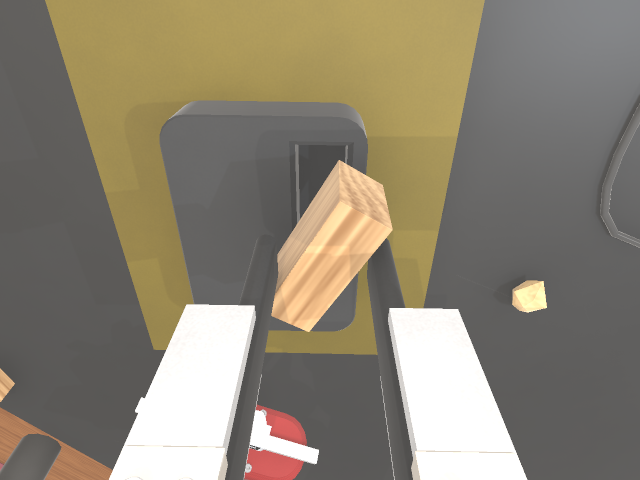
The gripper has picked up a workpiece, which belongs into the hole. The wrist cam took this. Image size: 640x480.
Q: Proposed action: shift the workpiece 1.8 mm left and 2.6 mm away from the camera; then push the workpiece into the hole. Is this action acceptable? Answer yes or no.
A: No. That move goes the wrong way. Roll the workpiece 30 deg counterclockwise, as seen from its tail end. Shift the workpiece 1.8 mm left and 2.6 mm towards the camera. Then slide it straight in.
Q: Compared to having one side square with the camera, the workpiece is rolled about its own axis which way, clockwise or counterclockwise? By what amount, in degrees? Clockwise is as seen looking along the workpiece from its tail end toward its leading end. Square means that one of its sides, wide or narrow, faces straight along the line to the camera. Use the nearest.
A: clockwise, 29 deg
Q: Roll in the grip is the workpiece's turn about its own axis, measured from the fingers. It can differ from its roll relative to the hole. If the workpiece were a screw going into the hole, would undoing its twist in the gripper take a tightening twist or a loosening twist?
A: It would take a loosening twist of 30 degrees.
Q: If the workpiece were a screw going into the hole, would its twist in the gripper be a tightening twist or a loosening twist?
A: It would be a tightening twist of 30 degrees.
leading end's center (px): (324, 224)
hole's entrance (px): (320, 210)
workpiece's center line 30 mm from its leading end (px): (322, 272)
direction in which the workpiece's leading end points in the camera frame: [0.03, -0.56, 0.83]
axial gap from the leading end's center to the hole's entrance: 7.3 mm
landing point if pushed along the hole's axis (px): (324, 215)
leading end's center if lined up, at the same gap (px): (320, 219)
